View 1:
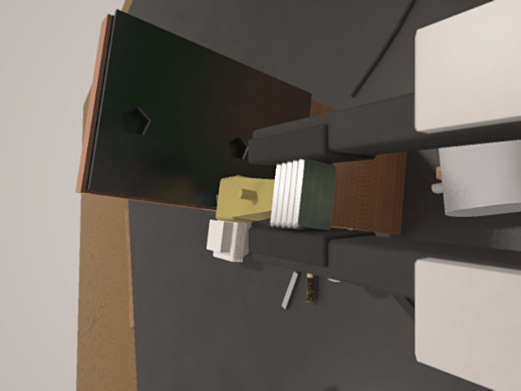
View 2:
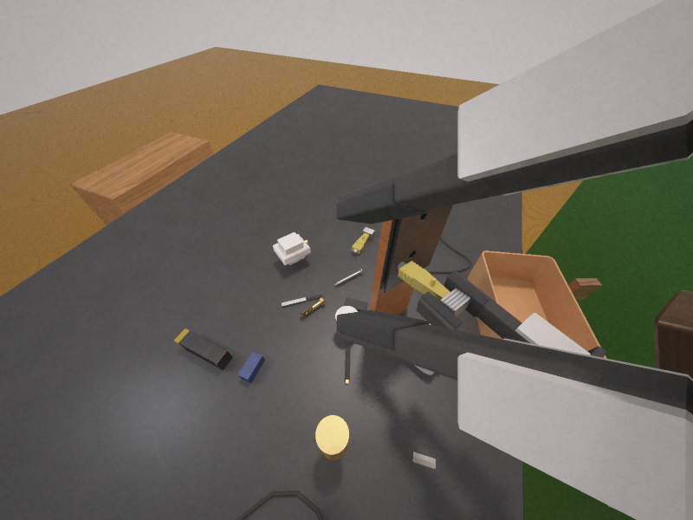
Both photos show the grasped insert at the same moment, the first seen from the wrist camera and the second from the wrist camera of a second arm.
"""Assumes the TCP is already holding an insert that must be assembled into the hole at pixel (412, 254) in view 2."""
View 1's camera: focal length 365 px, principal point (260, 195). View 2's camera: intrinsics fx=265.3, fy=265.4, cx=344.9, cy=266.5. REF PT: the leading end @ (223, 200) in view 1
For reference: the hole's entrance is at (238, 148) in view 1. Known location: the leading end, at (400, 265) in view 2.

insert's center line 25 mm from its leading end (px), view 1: (248, 199)
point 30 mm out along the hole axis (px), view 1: (275, 141)
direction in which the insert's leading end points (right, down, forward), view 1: [-0.50, 0.04, 0.86]
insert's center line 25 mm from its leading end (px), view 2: (419, 279)
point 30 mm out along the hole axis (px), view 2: (433, 272)
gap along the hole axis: 8.8 mm
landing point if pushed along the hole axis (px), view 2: (394, 259)
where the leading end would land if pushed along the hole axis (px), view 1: (214, 200)
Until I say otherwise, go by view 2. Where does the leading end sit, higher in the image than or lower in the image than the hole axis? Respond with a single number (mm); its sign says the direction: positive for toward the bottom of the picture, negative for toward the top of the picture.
16.4
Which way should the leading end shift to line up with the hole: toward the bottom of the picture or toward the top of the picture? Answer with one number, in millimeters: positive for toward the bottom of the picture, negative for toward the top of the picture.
-16.4
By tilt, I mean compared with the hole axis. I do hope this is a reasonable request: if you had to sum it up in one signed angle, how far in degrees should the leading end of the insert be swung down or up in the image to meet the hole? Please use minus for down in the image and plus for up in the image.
+5.5°
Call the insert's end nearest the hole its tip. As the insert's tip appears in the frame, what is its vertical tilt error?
Tip tilted down
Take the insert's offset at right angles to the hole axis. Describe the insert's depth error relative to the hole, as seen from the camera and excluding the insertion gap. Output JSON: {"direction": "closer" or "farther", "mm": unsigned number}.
{"direction": "closer", "mm": 26.0}
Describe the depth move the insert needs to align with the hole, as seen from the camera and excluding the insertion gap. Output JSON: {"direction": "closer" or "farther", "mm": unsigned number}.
{"direction": "farther", "mm": 26.0}
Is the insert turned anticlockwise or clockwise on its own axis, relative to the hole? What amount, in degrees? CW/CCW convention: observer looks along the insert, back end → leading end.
1.1° clockwise
